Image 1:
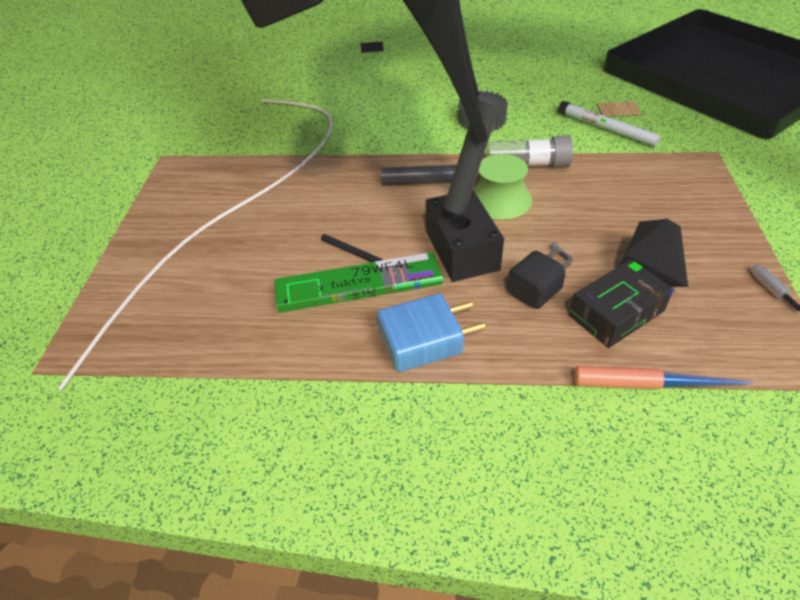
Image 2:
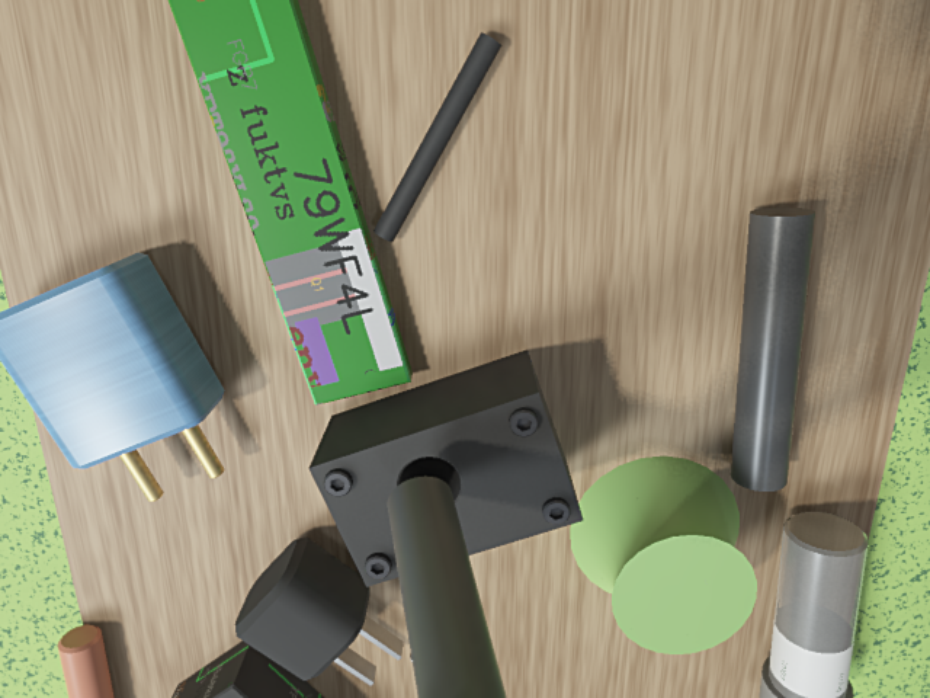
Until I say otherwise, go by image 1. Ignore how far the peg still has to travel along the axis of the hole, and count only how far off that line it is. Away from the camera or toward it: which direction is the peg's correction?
Away from the camera.
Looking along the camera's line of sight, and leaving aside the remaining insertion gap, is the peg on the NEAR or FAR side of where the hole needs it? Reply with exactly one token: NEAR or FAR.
NEAR
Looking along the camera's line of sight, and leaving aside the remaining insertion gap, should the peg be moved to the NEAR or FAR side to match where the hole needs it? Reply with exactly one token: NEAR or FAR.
FAR
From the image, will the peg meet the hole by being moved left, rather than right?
No
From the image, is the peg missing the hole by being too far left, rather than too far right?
Yes
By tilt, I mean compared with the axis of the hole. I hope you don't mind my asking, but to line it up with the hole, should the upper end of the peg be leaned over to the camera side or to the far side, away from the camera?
Camera side
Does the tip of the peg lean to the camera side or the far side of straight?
It leans to the camera side, by 13°.
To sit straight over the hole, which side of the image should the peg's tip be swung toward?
Right
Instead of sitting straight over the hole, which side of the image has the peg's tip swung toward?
Left
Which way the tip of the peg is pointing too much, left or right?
It points too much to the left.
